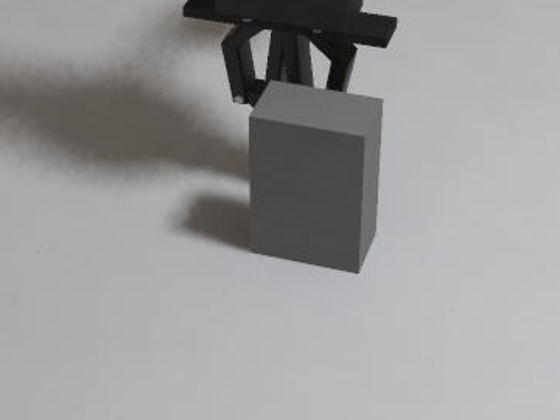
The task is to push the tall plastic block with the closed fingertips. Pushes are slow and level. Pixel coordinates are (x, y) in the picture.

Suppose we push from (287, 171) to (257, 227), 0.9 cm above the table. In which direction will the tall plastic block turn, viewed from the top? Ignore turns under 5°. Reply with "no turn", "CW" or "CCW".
CCW
